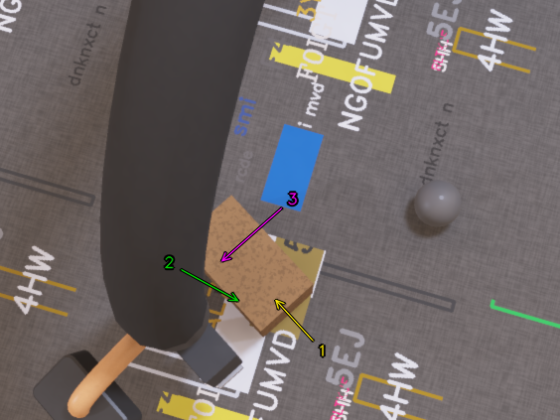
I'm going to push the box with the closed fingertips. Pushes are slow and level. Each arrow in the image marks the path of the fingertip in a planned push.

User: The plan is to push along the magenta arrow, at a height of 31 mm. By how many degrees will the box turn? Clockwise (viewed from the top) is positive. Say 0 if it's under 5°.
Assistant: -32
